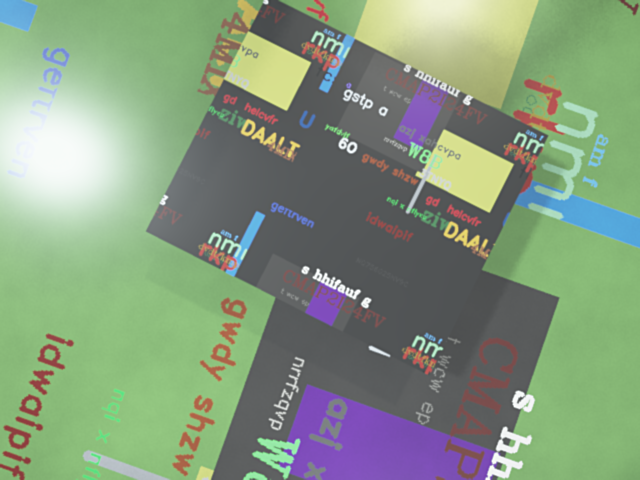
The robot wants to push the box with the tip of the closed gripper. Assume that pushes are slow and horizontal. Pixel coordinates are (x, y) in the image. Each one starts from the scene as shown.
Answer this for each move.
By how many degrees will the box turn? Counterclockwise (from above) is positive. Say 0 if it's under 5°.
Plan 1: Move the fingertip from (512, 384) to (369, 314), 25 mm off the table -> -14
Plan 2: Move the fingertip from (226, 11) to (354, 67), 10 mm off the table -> -23
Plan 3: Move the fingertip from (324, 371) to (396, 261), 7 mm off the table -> 18
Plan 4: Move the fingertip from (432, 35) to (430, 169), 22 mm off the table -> -18
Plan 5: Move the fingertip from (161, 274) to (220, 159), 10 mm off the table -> -22
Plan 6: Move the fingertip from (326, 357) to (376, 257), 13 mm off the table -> 11
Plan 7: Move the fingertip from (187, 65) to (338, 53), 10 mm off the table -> -25
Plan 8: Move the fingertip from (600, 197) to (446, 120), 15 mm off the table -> 18
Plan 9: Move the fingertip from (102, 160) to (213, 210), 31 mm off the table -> 7
